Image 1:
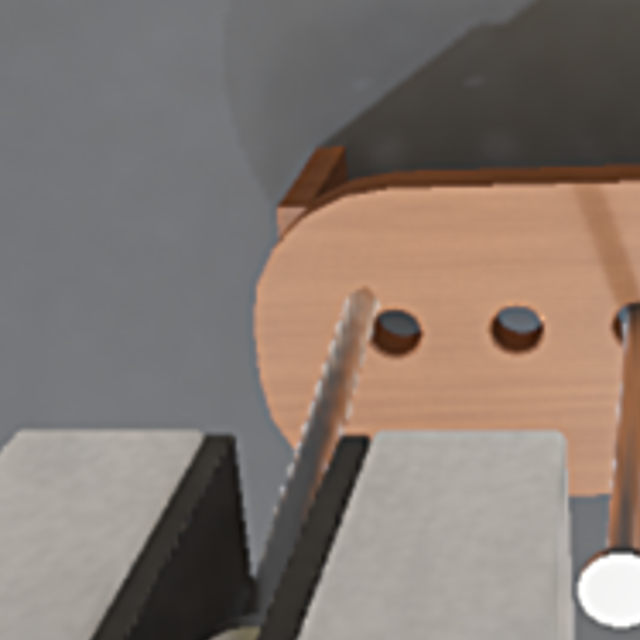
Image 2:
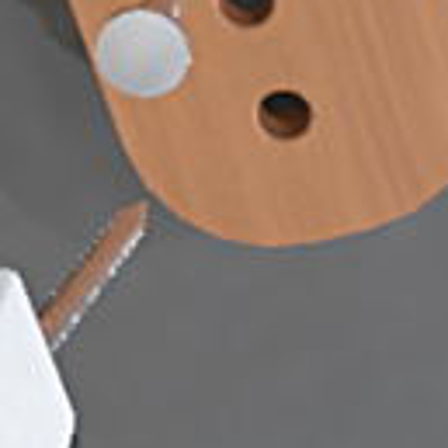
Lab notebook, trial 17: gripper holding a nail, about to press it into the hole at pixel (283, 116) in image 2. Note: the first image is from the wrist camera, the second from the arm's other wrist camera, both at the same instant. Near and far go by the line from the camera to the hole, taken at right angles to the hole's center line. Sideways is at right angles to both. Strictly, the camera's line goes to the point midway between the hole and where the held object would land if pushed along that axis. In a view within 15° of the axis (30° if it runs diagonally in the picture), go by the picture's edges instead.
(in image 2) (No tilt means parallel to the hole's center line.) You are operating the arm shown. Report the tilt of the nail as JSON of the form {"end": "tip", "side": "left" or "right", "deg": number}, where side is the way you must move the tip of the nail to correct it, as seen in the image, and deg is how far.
{"end": "tip", "side": "left", "deg": 12}

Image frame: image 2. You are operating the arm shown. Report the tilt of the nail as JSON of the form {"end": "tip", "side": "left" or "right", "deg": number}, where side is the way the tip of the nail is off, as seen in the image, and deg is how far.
{"end": "tip", "side": "right", "deg": 12}

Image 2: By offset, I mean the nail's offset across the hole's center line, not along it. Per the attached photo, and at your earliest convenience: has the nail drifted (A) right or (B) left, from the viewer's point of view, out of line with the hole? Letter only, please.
B

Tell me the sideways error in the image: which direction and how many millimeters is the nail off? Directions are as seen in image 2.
Left, 10 mm

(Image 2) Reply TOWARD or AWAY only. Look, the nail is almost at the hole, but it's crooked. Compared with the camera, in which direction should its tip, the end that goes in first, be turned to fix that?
TOWARD

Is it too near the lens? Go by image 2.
No

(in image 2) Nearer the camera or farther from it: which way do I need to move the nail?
Nearer the camera.
